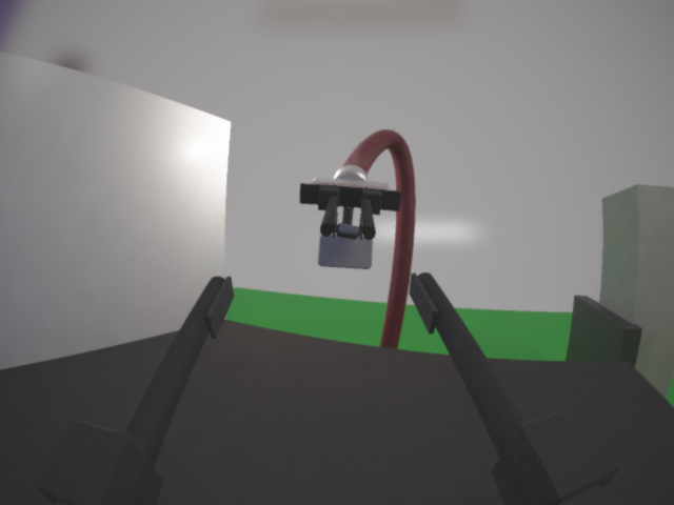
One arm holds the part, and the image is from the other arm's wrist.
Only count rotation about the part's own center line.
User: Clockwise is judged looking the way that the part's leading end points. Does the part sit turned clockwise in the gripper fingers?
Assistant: no

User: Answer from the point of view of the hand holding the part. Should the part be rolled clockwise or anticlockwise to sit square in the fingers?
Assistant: clockwise
